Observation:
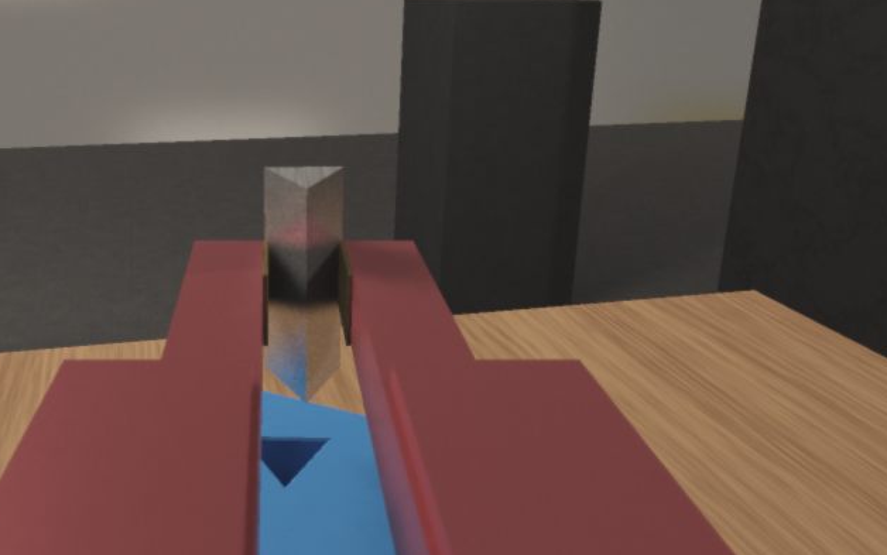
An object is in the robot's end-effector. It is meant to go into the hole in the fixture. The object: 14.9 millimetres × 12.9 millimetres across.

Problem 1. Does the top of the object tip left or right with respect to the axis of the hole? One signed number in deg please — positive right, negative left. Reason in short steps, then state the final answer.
Lower end at (304, 378)
30 mm back along its center line: (304, 237)
If it were straight, that would be at (305, 234)
The difference has a component of 1.3 px left
At about 5.35 px/mm, that's 1.3 / 5.35 = 0.2 mm
Its top leans asin(0.2 / 30) = 0° that way
Answer: 0

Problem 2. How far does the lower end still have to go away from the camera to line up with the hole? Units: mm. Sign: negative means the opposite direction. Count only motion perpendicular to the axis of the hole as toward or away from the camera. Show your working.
Lower end at (304, 378), hole at (285, 453)
Gap along the axis ≈ 15.9 mm
Pushed straight in, it lands at (303, 449)
Its miss has a component of 4.1 px away from the camera
Scale that way ≈ 3.05 px/mm
Offset = 4.1 / 3.05 = 1.3 mm
Answer: -1.3

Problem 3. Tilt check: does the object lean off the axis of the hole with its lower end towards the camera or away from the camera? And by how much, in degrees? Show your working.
Lower end at (304, 378)
30 mm back along its center line: (304, 237)
If it were straight, that would be at (305, 234)
The difference has a component of 2.1 px towards the camera
At about 1.82 px/mm, that's 2.1 / 1.82 = 1.2 mm
Its top leans asin(1.2 / 30) = 2° that way, so its lower end points away from the camera
Answer: away, 2°

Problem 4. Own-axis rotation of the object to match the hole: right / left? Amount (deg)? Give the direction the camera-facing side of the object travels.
left, 2°
